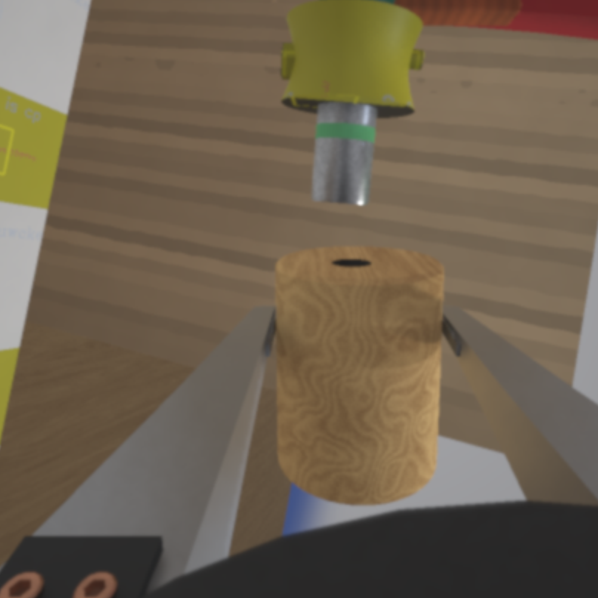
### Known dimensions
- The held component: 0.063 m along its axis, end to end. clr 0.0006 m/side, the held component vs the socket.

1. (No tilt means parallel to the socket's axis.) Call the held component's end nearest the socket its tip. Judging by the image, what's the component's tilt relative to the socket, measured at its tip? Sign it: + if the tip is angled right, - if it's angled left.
-4°

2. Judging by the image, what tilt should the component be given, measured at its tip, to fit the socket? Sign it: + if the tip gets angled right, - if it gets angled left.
4°

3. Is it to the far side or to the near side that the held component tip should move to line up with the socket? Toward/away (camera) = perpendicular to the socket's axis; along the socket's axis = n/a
far side

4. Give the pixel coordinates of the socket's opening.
(351, 262)

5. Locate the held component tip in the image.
(339, 202)

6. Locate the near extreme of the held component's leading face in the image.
(339, 203)

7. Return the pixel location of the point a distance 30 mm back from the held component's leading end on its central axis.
(352, 44)

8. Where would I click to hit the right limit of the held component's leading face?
(367, 204)

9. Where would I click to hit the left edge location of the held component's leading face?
(312, 200)

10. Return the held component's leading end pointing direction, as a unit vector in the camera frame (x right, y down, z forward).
[-0.08, 0.99, 0.10]

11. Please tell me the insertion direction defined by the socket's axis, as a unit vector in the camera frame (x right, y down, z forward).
[0.00, 0.99, 0.15]

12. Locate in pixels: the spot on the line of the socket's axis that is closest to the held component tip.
(352, 187)

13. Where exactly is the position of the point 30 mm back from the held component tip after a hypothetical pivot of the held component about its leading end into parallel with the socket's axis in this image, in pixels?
(340, 42)
